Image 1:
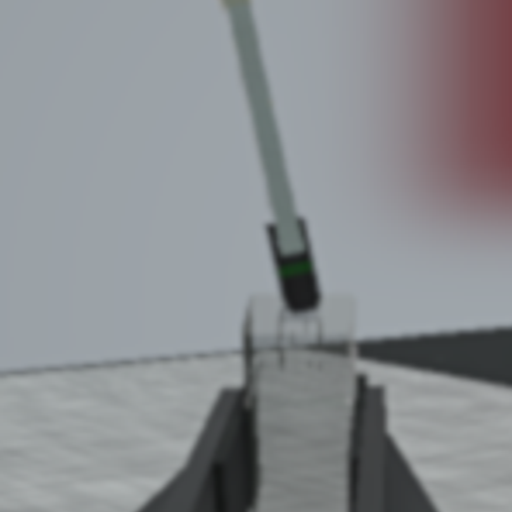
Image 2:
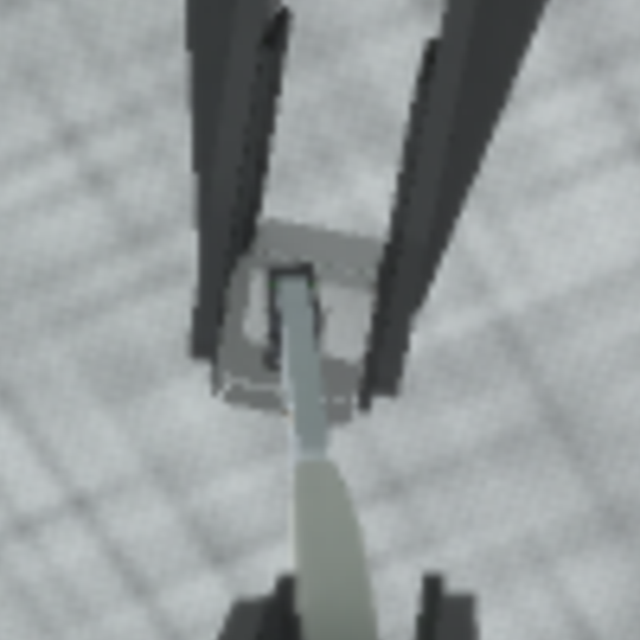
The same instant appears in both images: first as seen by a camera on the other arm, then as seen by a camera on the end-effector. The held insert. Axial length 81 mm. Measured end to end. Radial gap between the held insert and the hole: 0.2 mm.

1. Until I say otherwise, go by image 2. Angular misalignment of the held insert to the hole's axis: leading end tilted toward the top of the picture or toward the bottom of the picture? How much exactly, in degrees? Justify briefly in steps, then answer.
Leading end at (288, 279)
30 mm back along its center line: (315, 487)
If it were straight, that would be at (246, 365)
The difference has a component of 128.9 px toward the bottom of the picture
At about 14.62 px/mm, that's 128.9 / 14.62 = 8.8 mm
Its rear end leans asin(8.8 / 30) = 17° that way, so its leading end points toward the top of the picture
So: Up, 17°
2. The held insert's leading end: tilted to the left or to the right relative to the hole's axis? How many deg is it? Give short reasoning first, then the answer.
Leading end at (288, 279)
30 mm back along its center line: (315, 487)
If it were straight, that would be at (246, 365)
The difference has a component of 59.6 px to the right
At about 15.2 px/mm, that's 59.6 / 15.2 = 3.9 mm
Its rear end leans asin(3.9 / 30) = 7° that way, so its leading end points to the left
So: Left, 7°
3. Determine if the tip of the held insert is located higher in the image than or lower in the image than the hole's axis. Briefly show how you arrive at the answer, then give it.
Leading end at (288, 279), hole at (291, 347)
Gap along the axis ≈ 2.7 mm
Pushed straight in, it lands at (291, 272)
Its miss has a component of 75.3 px toward the top of the picture
Scale that way ≈ 12.7 px/mm
Offset = 75.3 / 12.7 = 5.9 mm
So: Higher
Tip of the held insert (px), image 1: (304, 311)
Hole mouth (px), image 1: (299, 313)
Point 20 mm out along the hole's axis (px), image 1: (290, 126)
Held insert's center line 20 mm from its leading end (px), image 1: (260, 112)
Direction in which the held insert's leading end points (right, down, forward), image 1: [0.19, 0.97, 0.15]
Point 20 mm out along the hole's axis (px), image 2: (266, 407)
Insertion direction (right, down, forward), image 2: [-0.08, -0.27, 0.96]
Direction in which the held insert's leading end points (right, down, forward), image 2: [-0.20, -0.54, 0.82]
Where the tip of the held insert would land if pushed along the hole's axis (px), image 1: (305, 336)
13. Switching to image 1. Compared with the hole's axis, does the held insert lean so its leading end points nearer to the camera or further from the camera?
Nearer
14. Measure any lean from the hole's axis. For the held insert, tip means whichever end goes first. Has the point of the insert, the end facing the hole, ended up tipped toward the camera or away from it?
Toward the camera
